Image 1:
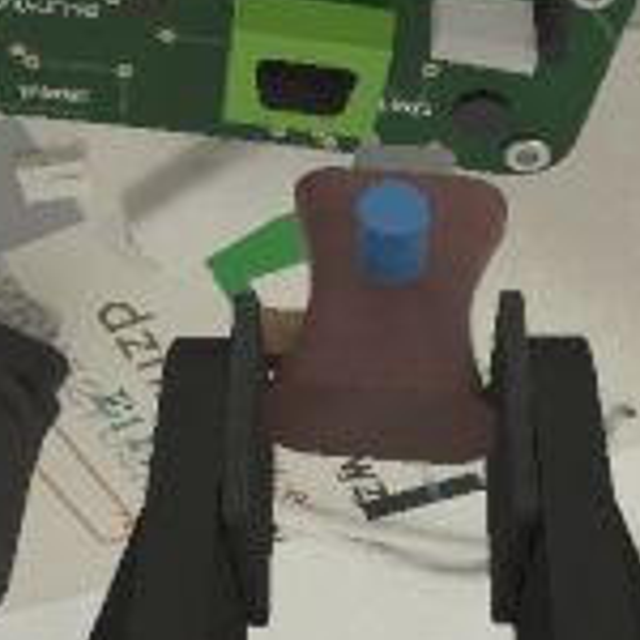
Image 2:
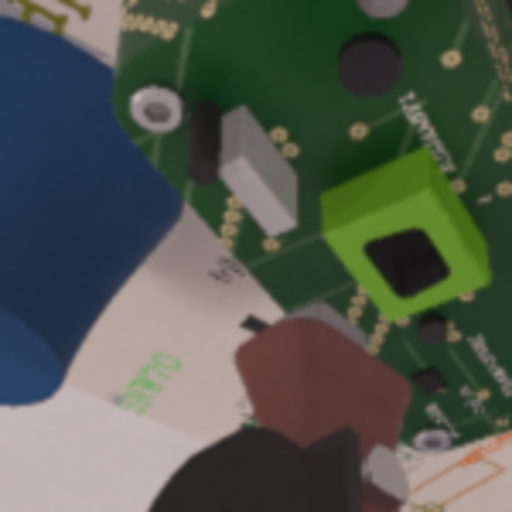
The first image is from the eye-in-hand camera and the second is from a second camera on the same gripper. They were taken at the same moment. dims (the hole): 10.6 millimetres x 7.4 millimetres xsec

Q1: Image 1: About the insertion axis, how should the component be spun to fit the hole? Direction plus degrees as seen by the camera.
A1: CW 10°
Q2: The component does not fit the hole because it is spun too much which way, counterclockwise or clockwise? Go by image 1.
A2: counterclockwise
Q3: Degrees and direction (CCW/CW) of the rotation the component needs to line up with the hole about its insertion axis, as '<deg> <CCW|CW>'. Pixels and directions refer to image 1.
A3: 10 CW
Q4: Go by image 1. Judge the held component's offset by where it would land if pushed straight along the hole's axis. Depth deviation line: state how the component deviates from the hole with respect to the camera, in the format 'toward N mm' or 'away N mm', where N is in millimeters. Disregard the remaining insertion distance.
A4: toward 4.7 mm
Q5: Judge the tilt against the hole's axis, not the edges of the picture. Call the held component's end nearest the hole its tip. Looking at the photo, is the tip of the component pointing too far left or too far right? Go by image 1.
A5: It's pointing too far right.
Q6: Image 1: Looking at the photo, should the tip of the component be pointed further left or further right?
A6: It should be pointed further left.
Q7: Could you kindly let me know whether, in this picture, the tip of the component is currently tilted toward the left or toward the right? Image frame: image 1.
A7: The tip is tilted toward the right.
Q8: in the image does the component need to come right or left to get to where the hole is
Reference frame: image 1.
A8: left
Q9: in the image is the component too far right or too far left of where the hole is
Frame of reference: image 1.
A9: too far right
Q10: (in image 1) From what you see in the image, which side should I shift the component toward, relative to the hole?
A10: The left
